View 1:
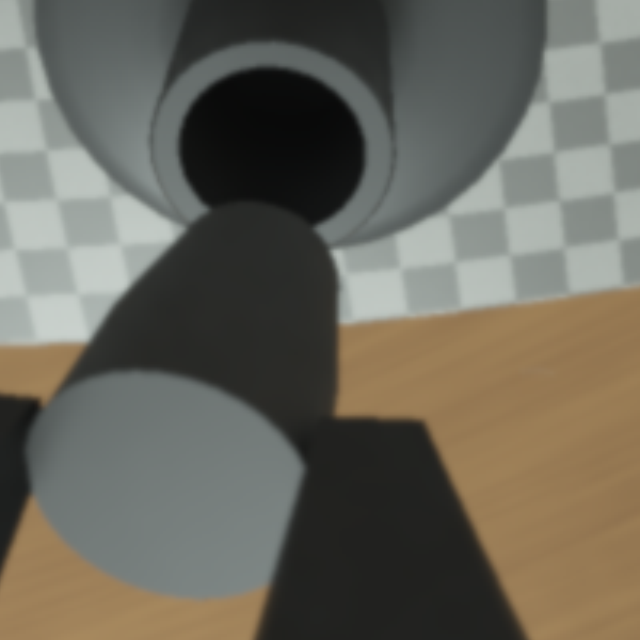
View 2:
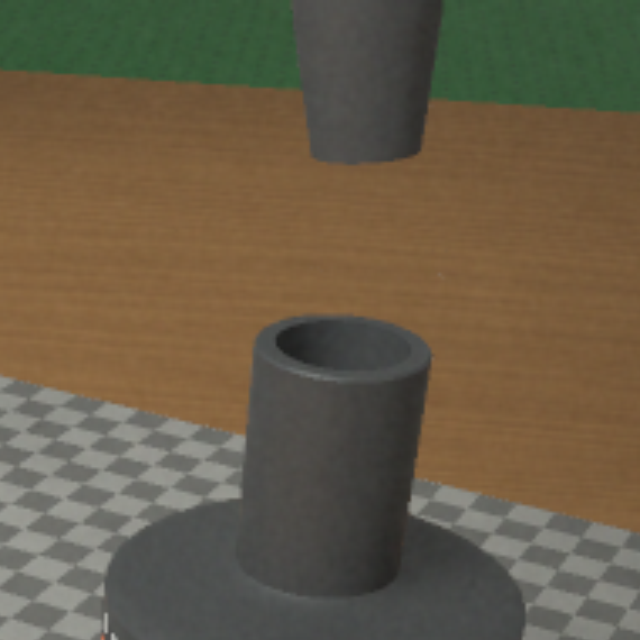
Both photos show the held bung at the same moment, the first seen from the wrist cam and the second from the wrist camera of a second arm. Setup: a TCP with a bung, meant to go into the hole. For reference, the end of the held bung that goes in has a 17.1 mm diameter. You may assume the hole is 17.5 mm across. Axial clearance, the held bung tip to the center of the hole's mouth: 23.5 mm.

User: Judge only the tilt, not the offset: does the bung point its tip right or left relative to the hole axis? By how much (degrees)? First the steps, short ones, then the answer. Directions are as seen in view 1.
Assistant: Tip at [256, 275]
20 mm back along its center line: [200, 412]
If it were straight, that would be at [239, 416]
The difference has a component of 40.1 px left
At about 15.23 px/mm, that's 40.1 / 15.23 = 2.6 mm
Its rear end leans asin(2.6 / 20) = 7° that way, so its tip points right
So: right, 7°
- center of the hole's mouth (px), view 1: [271, 152]
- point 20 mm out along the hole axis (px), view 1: [259, 253]
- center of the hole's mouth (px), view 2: [343, 344]
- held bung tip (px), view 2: [365, 152]
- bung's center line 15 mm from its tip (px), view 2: [367, 12]
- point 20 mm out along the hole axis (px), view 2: [362, 182]
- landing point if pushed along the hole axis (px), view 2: [342, 345]
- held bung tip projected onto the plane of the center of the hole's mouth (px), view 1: [271, 153]

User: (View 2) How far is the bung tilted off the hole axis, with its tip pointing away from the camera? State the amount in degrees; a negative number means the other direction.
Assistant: -4

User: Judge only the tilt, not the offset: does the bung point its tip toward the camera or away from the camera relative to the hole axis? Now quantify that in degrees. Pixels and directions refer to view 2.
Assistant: toward, 4°
